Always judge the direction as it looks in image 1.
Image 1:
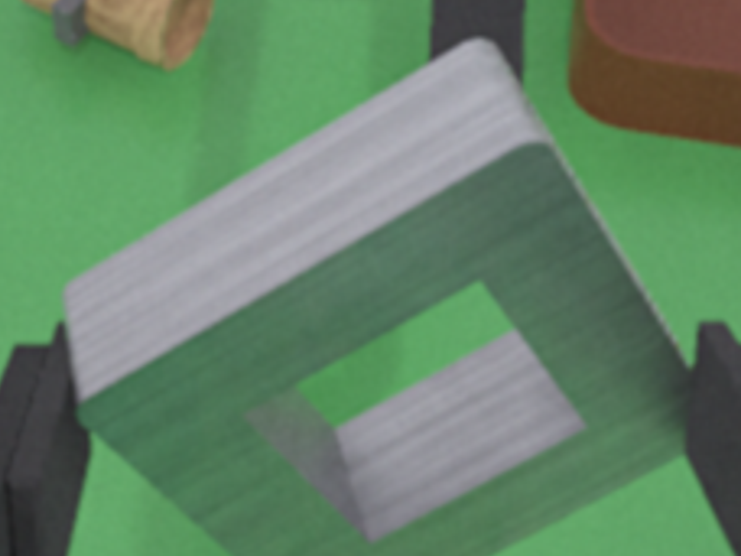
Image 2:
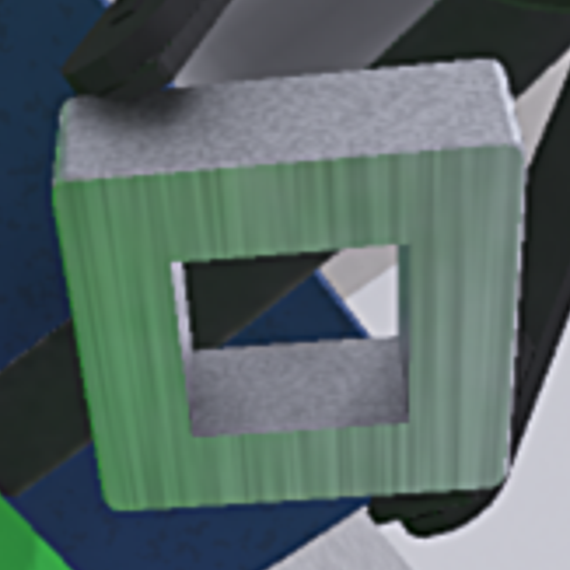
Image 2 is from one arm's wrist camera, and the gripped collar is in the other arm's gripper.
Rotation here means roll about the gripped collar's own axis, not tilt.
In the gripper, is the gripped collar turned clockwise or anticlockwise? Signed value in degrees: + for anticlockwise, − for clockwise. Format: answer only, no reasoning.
+31

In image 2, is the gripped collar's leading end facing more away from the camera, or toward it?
toward

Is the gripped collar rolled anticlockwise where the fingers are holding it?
yes
